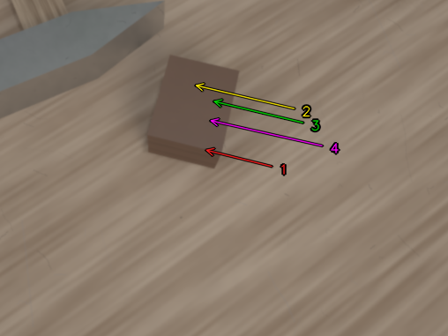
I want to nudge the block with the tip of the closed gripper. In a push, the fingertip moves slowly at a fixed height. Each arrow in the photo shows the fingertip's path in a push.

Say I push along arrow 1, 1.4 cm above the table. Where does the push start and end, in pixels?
From (271, 166) to (206, 150)

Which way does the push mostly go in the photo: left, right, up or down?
left

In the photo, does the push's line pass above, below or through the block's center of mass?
Below it

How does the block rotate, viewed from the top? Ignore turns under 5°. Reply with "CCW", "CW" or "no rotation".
CW
